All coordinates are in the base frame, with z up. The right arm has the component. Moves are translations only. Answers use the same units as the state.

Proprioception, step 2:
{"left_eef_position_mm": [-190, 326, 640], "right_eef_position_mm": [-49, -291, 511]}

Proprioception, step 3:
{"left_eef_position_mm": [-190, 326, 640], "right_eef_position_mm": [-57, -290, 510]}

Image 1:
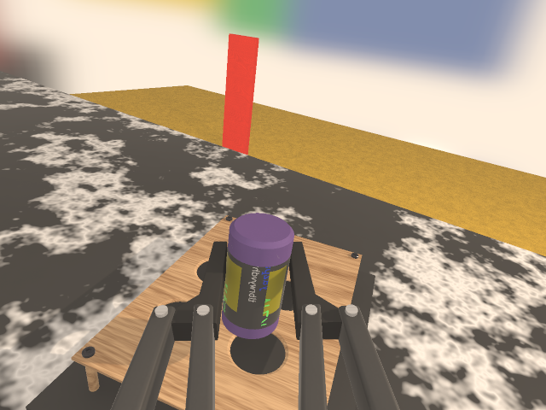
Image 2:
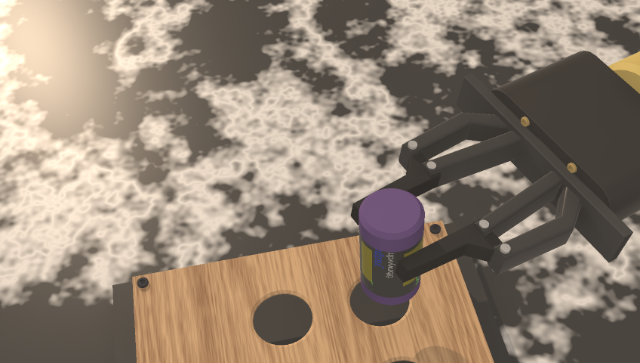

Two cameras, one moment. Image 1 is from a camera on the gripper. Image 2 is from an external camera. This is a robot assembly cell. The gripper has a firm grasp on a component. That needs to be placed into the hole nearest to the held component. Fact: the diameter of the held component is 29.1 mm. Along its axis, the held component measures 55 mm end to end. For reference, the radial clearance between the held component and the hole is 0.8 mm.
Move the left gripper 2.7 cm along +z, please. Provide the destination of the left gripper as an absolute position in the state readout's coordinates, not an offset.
[-190, 326, 667]
